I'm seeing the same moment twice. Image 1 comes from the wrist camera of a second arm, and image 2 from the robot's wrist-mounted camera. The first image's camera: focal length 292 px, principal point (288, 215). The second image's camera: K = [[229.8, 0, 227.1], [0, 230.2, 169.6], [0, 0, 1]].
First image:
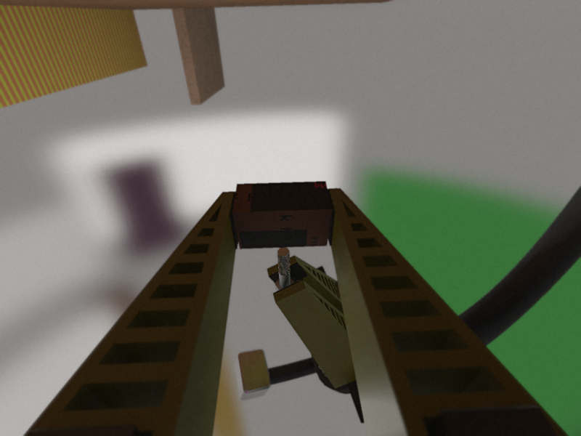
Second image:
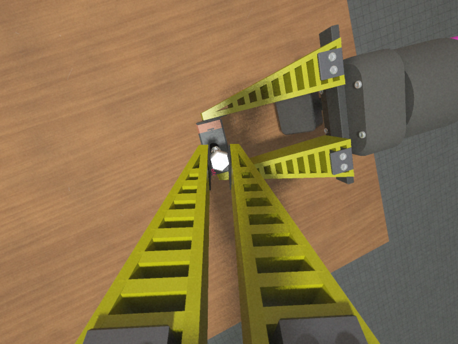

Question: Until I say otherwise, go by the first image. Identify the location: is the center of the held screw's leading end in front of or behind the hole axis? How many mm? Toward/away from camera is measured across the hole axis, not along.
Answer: in front, 1.3 mm
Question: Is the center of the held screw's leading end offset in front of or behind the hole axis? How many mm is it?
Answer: in front, 1.3 mm
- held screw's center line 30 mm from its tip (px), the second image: (219, 161)
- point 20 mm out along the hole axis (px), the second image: (213, 154)
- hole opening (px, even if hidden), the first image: (283, 232)
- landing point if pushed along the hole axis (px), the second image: (215, 147)
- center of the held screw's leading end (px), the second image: (215, 150)
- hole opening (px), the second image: (213, 148)
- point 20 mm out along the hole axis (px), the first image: (283, 259)
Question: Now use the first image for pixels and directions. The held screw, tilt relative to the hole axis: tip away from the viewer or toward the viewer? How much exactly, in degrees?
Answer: away, 3°
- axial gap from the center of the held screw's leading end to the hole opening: 11.9 mm
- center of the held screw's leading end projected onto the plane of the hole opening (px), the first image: (282, 234)
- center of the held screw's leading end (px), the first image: (283, 251)
